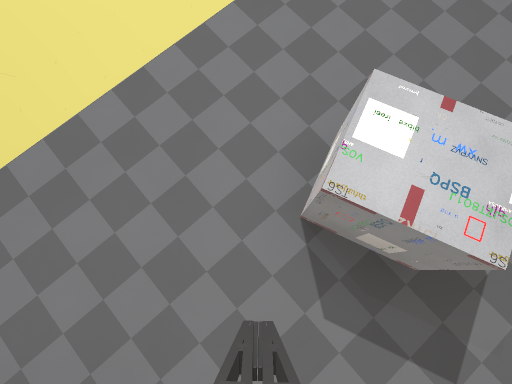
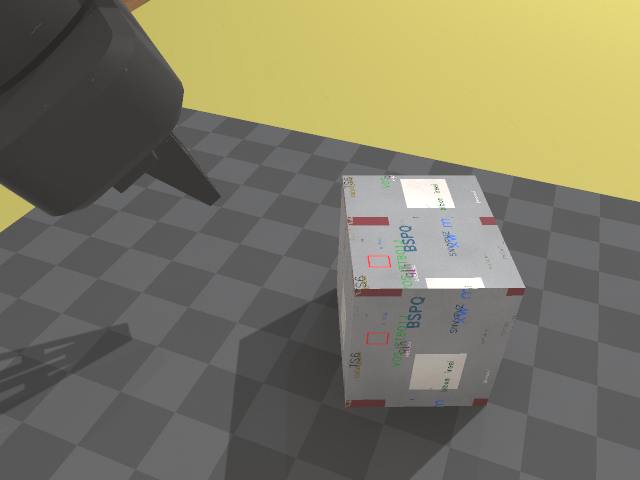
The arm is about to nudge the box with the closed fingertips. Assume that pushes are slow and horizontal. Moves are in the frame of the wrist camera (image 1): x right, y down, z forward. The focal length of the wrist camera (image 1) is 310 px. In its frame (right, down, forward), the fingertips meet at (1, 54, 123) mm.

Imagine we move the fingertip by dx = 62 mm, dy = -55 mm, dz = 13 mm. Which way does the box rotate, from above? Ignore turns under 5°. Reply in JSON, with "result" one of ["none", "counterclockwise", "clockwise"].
{"result": "none"}
